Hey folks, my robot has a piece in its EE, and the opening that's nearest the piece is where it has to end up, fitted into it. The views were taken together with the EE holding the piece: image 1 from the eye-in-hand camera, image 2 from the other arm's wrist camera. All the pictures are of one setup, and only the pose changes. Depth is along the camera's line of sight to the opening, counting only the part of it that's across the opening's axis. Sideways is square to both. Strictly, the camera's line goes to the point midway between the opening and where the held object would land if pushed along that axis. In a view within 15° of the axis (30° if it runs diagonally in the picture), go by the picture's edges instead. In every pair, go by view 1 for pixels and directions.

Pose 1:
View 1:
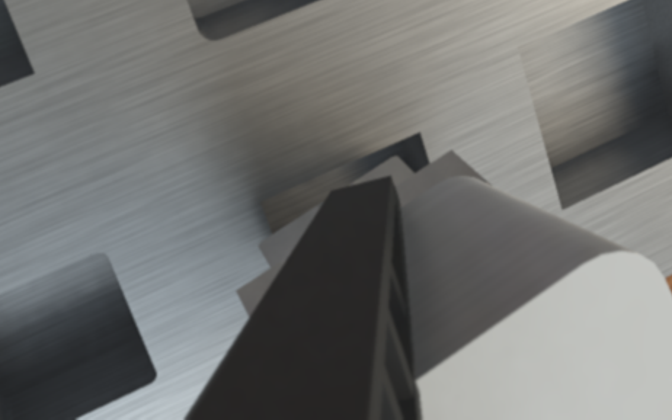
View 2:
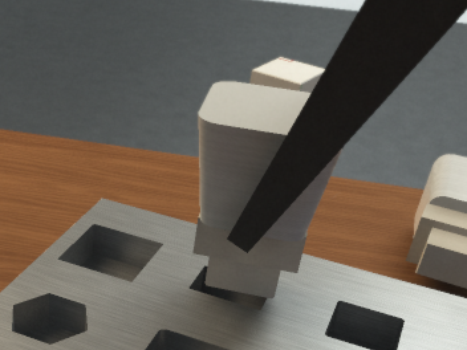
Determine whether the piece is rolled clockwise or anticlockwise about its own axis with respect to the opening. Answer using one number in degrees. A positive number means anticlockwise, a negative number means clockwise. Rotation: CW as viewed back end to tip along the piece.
10
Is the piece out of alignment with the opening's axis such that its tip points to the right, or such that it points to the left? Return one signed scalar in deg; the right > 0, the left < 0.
0
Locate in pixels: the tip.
x=347, y=234

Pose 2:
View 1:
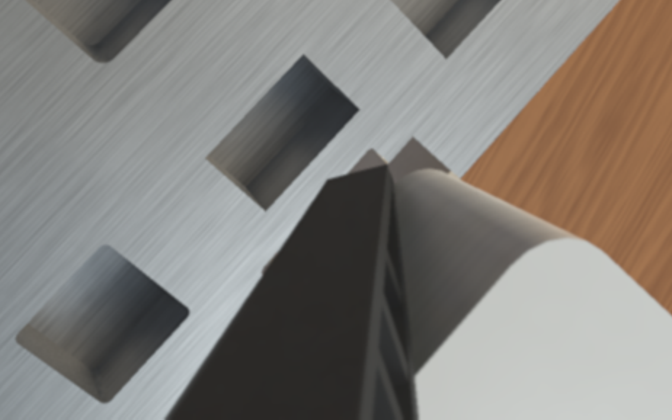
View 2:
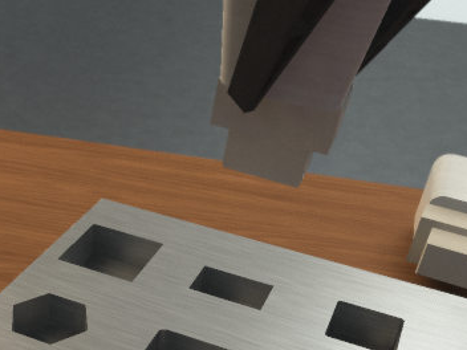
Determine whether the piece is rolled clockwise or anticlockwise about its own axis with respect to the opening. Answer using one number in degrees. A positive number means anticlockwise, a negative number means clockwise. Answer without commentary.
2
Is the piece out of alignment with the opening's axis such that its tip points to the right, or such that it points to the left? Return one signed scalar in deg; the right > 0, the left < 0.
3
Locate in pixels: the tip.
x=347, y=233

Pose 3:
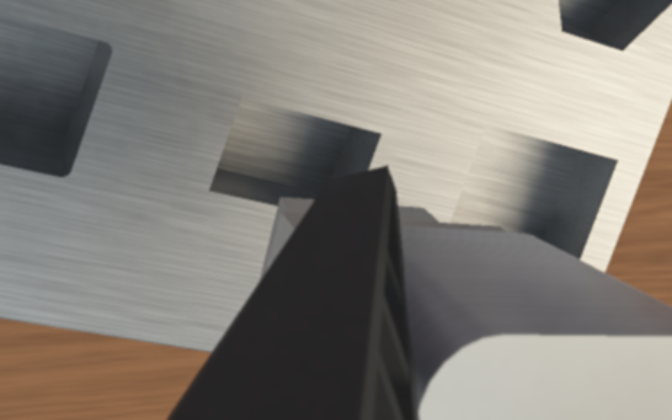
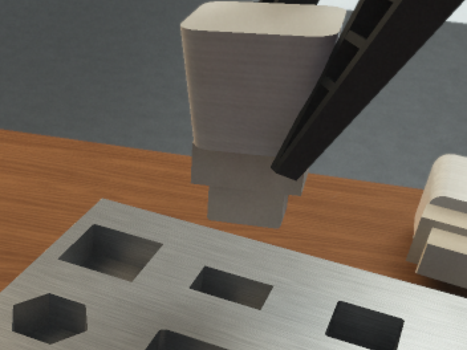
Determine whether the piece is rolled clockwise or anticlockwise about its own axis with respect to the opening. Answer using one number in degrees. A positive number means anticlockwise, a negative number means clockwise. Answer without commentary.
6
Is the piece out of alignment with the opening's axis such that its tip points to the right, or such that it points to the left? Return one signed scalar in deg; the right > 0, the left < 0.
-5
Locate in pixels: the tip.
x=339, y=245

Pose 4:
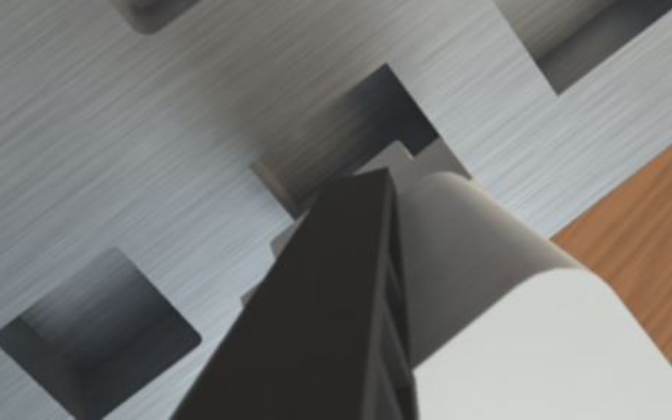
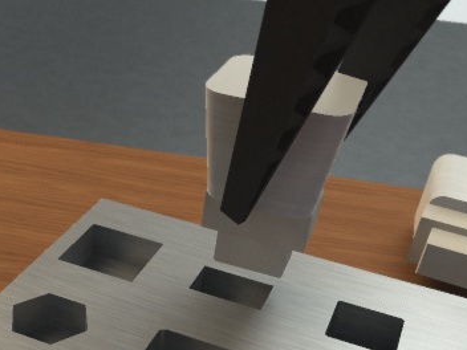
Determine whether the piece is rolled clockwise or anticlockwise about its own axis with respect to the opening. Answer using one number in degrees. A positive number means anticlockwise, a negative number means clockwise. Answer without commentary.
2
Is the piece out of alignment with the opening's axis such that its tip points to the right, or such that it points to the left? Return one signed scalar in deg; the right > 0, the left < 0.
0
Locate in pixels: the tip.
x=360, y=220
